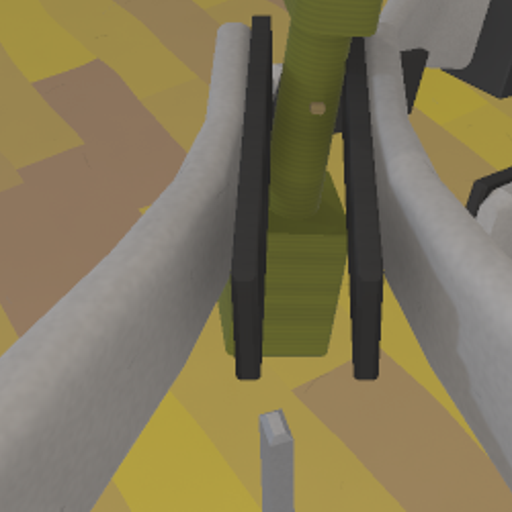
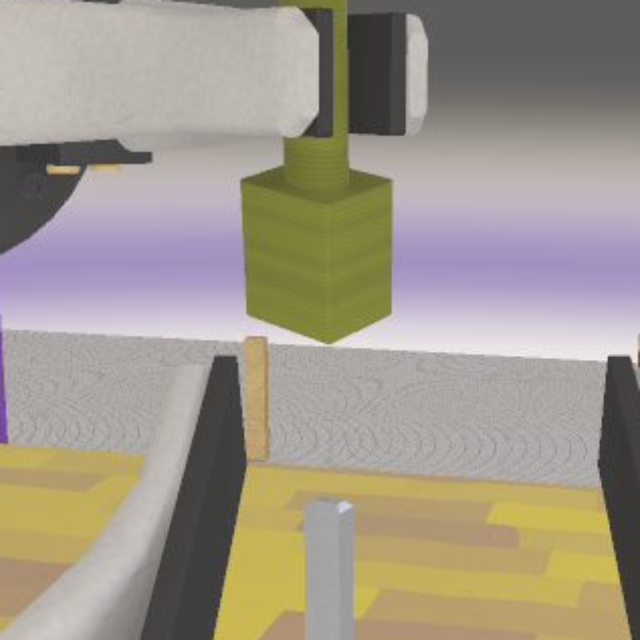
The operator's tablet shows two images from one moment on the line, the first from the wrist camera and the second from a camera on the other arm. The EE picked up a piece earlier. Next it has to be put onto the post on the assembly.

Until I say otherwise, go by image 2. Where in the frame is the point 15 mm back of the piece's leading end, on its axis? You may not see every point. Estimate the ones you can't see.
[316, 192]
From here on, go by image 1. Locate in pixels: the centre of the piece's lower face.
[268, 319]
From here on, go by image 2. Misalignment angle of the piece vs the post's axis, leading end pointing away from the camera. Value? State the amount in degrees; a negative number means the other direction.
14
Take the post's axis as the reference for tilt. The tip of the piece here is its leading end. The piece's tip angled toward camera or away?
away
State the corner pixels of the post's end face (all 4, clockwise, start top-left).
[313, 499], [320, 496], [344, 500], [337, 504]
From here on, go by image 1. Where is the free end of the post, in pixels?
[275, 423]
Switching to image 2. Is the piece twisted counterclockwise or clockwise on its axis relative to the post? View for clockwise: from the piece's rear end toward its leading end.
Clockwise
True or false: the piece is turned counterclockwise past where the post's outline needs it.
False
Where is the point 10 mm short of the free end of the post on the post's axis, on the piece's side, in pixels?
[328, 419]
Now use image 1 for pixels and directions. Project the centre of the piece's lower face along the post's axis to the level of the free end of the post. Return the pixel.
[272, 438]
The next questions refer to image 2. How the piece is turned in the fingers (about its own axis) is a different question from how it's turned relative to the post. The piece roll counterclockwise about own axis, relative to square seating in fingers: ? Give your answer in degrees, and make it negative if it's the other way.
11
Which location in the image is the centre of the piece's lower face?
[319, 315]
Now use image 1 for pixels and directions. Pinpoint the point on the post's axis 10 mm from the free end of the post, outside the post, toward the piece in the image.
[274, 372]
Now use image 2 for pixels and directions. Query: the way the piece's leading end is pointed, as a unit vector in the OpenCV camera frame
[-0.02, 0.90, 0.44]
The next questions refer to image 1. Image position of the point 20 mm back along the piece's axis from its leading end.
[295, 171]
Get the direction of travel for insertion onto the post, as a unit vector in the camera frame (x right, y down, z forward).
[0.00, 0.84, 0.53]
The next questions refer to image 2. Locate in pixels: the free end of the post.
[328, 500]
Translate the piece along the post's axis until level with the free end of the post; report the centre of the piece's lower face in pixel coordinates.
[320, 495]
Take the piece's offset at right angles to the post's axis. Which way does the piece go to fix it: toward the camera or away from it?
Toward the camera, 2 mm.
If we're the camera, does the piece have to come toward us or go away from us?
toward us
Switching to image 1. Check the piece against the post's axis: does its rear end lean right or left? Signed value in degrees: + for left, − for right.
-10
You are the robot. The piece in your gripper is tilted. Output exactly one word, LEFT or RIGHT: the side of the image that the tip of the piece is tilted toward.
LEFT
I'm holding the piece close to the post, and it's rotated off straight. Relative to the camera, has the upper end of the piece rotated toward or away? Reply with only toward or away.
away
